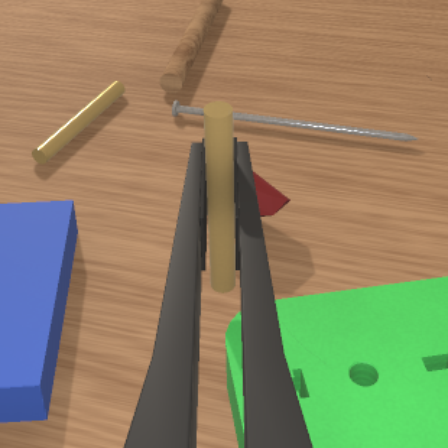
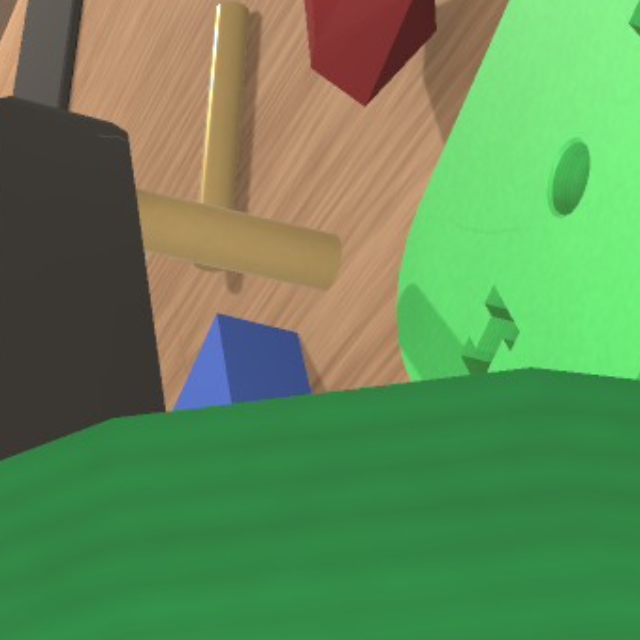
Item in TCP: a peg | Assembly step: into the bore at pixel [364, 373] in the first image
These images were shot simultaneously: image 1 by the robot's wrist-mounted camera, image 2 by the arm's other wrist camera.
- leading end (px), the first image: [223, 283]
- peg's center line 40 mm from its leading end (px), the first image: [218, 135]
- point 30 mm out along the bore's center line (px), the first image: [376, 260]
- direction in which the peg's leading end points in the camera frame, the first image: [0.02, 0.83, 0.55]
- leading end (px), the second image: [329, 262]
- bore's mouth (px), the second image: [568, 177]
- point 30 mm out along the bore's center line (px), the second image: [200, 77]
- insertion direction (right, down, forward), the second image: [0.95, 0.26, 0.17]
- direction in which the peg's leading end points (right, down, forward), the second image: [0.95, 0.24, 0.20]
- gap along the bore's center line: 5 mm
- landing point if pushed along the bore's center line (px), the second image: [378, 275]
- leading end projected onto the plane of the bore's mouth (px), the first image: [223, 300]
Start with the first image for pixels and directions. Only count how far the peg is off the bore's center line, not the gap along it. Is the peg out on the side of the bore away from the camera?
Yes
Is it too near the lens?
No
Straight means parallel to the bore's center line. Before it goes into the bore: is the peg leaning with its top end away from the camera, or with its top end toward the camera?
toward
